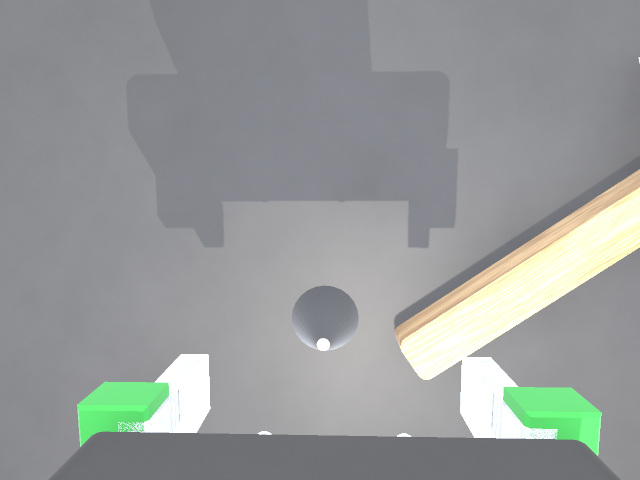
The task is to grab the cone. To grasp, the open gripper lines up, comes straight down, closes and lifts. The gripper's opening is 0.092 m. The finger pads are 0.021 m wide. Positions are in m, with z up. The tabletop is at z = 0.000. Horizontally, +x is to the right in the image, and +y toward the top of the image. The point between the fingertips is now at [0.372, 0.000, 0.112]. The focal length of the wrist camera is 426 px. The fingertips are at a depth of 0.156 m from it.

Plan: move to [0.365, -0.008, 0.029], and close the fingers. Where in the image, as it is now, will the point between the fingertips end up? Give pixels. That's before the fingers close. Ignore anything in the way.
[320, 332]

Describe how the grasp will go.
It's held firmly, and lifts cleanly.
